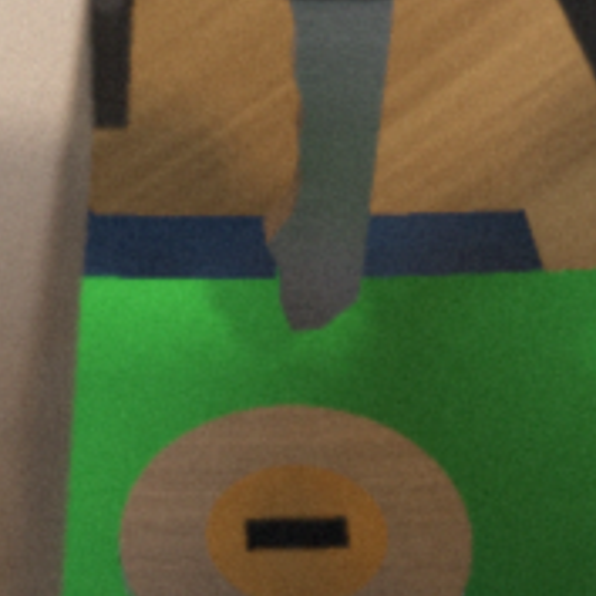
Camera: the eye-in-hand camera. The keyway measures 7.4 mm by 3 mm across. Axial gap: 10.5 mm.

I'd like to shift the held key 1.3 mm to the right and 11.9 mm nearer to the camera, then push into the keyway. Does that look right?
Yes. It's already straight, so go ahead.
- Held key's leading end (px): x=304, y=318
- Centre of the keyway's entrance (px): x=297, y=534
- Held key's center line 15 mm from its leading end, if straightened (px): x=319, y=157
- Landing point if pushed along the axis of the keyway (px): x=294, y=411
